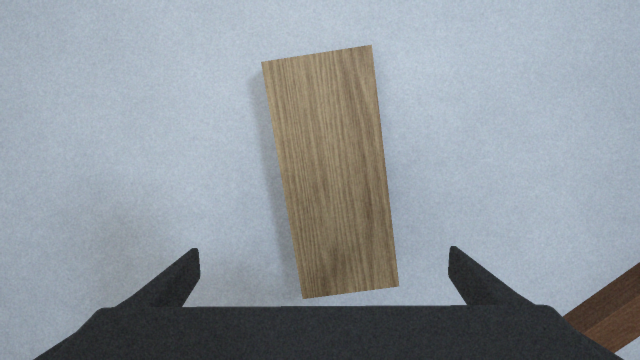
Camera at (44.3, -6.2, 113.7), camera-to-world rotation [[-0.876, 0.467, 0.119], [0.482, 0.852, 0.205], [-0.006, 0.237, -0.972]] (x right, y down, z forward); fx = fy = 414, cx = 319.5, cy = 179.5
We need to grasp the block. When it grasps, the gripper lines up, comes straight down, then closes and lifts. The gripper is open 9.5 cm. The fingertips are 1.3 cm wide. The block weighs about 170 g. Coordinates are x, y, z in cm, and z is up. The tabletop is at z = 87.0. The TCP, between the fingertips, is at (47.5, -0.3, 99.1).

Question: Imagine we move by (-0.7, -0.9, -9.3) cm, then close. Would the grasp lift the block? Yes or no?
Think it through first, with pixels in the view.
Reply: Open fingertips: (247, 177) and (407, 176)
Their height above the table: 2.9 cm
Way in: clear.
The fingers overlap it by 0.4 cm from their tips.
Width at the pads: 6.2 cm
Once gripped, the pads press on it about 5° from head-on.
Weight: about 170 g
Center of mass: (333, 175), 0.1 cm horizontally from the middle of where it's gripped
The pads can hold that.
Answer: Yes
